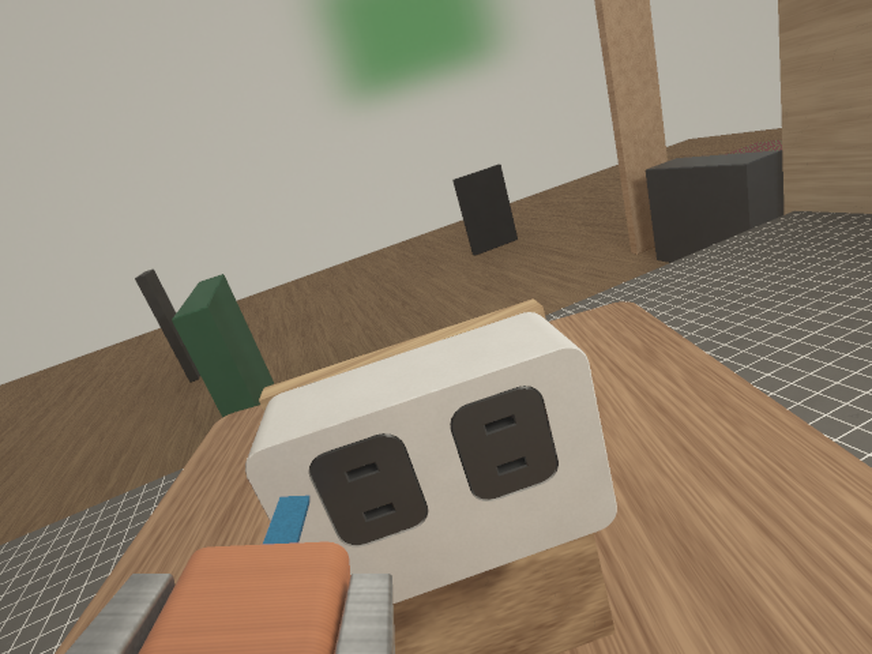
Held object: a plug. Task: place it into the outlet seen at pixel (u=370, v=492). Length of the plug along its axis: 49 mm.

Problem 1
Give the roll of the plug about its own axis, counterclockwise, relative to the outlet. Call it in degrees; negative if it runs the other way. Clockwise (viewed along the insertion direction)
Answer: -16.4

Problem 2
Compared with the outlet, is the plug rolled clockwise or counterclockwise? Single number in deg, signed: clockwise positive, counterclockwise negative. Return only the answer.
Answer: 16.4

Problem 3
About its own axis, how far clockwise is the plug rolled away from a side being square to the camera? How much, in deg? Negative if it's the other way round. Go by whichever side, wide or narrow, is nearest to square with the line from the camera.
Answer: -18.2

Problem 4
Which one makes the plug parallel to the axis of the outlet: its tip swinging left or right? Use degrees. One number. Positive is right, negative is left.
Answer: -4.9
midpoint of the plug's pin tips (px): (298, 521)

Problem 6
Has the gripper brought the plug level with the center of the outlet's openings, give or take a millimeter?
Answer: no
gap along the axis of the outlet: 0.97 cm
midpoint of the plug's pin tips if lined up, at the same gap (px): (371, 519)
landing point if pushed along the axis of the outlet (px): (302, 493)
